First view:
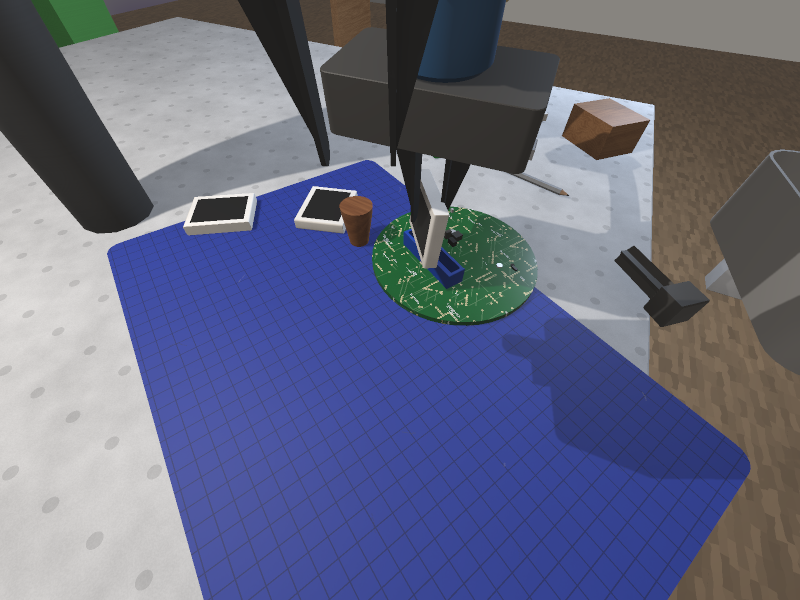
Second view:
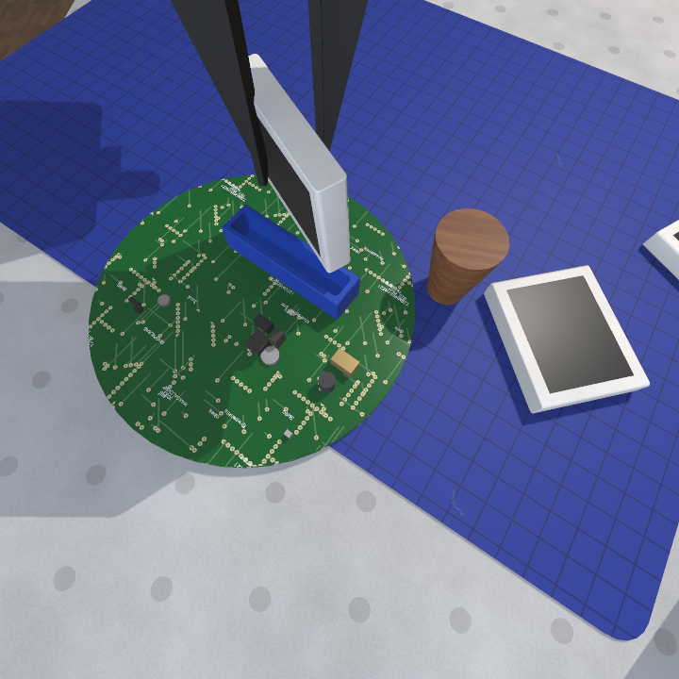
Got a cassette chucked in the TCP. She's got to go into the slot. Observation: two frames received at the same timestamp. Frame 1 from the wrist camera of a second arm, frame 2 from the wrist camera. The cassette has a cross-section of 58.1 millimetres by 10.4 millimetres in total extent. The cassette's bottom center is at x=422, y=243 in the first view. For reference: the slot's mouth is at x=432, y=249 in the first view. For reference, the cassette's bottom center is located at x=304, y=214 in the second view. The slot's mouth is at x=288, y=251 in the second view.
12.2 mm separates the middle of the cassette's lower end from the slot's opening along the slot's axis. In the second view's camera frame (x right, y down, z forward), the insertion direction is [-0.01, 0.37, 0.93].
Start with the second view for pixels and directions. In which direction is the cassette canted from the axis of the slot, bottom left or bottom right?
right

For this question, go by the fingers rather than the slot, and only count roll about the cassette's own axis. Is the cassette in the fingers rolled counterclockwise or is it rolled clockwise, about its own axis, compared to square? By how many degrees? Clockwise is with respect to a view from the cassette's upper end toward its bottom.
counterclockwise, 30 degrees

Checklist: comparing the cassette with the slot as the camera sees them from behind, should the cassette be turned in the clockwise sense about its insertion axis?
No

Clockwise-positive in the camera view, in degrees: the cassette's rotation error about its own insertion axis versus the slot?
23°

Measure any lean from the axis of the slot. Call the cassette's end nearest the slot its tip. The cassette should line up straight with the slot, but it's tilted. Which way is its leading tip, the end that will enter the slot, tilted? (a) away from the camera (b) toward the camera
a

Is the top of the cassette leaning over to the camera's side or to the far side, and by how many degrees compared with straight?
To the camera's side, 3 degrees.

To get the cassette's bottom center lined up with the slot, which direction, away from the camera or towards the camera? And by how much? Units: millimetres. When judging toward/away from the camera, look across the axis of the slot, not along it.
towards, 8 mm
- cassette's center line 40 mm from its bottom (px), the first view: x=430, y=198
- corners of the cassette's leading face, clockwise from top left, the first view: x=409, y=221, x=421, y=220, x=437, y=268, x=423, y=268
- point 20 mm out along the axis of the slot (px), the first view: x=435, y=230
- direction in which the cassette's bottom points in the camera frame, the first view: [-0.10, 0.66, 0.75]
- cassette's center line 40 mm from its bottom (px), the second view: x=288, y=135
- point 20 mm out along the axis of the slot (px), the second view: x=283, y=221
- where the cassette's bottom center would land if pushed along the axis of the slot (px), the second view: x=306, y=233
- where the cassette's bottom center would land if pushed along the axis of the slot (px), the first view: x=421, y=254

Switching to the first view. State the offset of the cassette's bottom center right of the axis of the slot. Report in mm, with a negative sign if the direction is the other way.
-9

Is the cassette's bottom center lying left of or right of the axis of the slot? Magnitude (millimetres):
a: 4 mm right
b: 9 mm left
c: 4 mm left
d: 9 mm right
b
